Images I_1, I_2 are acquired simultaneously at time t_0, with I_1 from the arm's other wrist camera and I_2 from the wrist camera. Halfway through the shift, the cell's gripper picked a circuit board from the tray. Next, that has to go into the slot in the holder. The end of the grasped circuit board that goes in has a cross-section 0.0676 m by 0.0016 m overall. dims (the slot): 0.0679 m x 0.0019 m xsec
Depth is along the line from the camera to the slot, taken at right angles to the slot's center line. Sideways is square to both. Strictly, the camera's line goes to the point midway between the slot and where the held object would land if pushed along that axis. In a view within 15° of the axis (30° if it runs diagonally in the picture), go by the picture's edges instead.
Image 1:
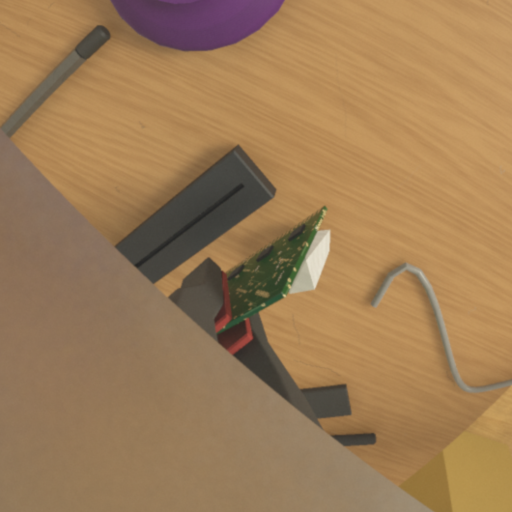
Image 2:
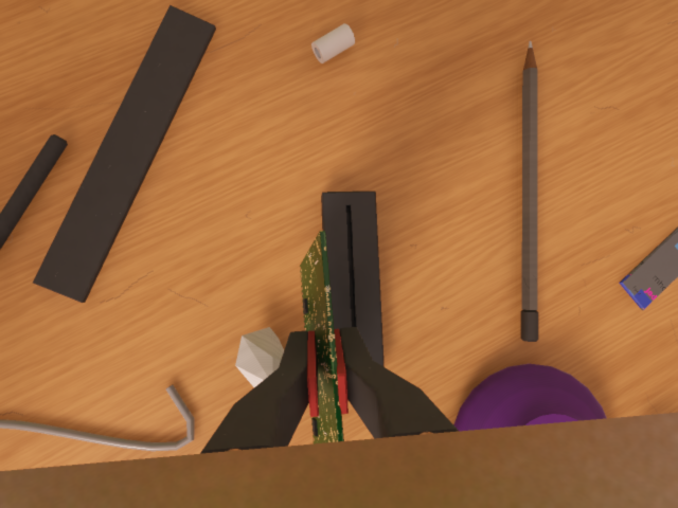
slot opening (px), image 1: [181, 231]
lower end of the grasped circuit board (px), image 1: [254, 255]
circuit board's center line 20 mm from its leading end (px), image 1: [235, 283]
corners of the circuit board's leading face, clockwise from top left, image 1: [197, 290], [322, 207], [324, 210], [199, 293]
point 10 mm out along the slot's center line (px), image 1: [174, 242]
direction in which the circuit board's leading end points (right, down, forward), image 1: [0.36, -0.36, 0.86]
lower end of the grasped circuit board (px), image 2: [308, 350]
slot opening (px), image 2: [352, 282]
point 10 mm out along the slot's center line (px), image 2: [355, 282]
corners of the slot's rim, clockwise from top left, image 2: [346, 207], [350, 207], [357, 358], [353, 358]
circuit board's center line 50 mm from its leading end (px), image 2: [330, 351]
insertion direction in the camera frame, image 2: [-0.10, 0.07, 0.99]
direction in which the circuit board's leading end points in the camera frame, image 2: [-0.19, 0.21, 0.96]
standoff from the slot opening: 16.6 mm
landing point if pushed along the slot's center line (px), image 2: [306, 344]
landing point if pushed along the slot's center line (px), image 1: [260, 235]
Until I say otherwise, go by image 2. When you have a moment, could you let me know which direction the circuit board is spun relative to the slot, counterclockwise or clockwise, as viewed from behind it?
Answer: Counterclockwise
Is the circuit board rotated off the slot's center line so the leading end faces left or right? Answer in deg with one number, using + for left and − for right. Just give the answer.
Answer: 6
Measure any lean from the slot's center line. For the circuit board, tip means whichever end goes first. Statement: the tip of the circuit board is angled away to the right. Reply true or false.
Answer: false
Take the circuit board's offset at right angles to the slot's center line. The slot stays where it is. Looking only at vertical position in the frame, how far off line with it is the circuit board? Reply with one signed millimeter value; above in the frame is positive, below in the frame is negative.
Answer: -26.8 mm
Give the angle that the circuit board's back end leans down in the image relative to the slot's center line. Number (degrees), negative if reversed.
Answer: -9
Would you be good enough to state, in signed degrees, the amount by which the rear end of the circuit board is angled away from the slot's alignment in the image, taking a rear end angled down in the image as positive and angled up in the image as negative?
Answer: -9°
